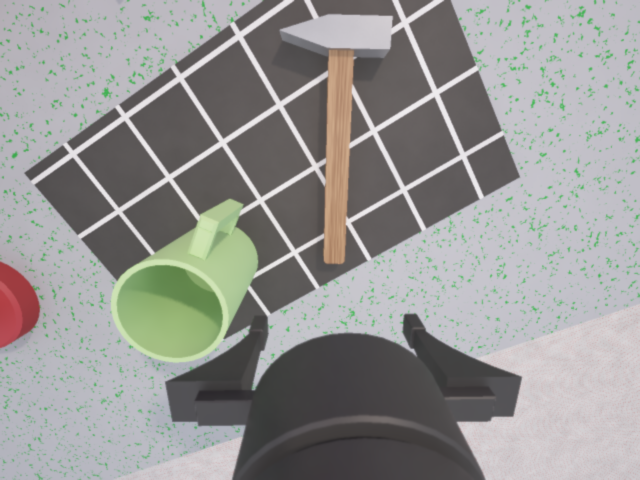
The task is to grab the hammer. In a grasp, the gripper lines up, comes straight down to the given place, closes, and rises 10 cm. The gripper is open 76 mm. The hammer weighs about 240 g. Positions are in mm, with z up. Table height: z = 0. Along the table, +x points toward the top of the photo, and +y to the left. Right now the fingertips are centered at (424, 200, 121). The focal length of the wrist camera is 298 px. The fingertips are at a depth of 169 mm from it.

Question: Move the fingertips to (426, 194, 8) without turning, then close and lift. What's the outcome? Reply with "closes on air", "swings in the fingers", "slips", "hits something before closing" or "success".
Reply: swings in the fingers

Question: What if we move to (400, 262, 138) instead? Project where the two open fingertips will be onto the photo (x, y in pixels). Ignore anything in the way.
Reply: (148, 382) and (291, 380)

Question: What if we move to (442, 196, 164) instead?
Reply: (260, 342) and (445, 340)
